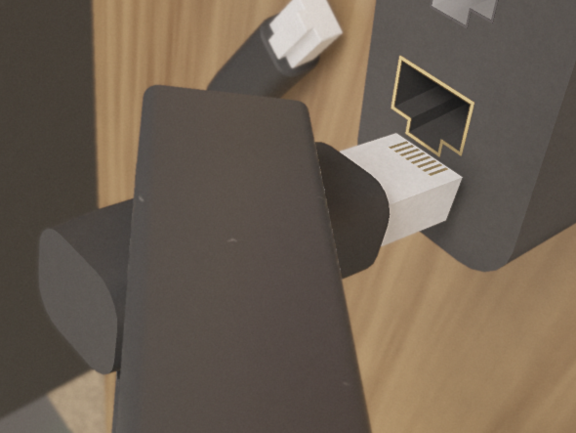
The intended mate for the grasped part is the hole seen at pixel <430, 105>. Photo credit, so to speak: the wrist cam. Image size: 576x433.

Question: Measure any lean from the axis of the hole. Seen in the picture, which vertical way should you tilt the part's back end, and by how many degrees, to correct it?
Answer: Down, 6°

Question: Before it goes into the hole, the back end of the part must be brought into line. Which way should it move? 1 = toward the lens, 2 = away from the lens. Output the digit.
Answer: 2

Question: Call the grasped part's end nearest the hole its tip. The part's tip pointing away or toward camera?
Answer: away

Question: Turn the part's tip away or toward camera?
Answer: toward

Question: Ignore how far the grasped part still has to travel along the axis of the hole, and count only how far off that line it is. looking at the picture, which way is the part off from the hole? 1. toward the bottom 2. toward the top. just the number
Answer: 1

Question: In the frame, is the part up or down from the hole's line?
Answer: It's down from the line in the frame.

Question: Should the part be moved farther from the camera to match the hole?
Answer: No

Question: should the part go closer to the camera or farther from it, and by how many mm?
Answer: closer to the camera, 3.8 mm
